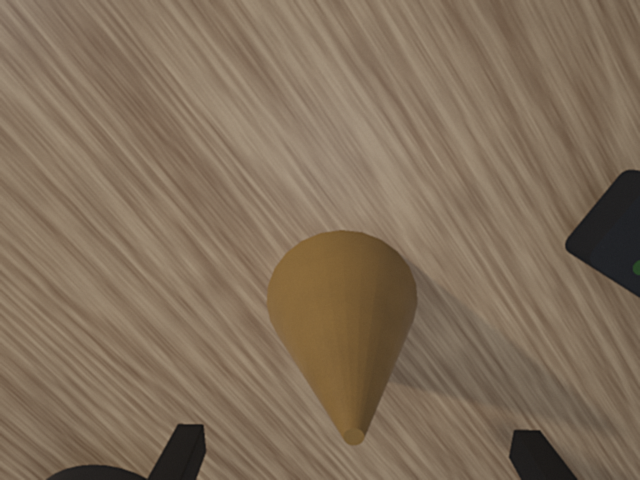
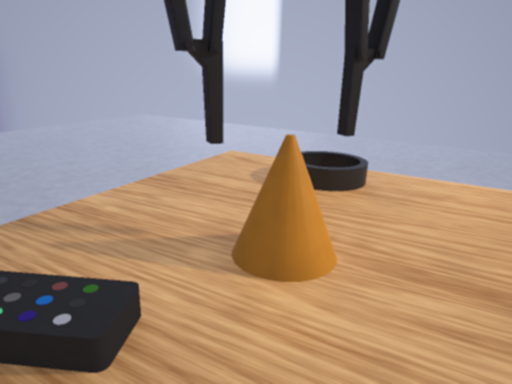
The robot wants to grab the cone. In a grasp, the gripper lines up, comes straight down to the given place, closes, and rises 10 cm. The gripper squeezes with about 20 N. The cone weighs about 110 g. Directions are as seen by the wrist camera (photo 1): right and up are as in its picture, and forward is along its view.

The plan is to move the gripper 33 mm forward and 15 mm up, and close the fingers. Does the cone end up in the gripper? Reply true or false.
true

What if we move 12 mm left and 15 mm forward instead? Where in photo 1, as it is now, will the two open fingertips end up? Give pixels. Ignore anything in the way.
[181, 414] and [449, 419]

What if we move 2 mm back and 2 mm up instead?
[203, 436] and [514, 441]

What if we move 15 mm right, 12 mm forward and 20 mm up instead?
[263, 356] and [538, 361]
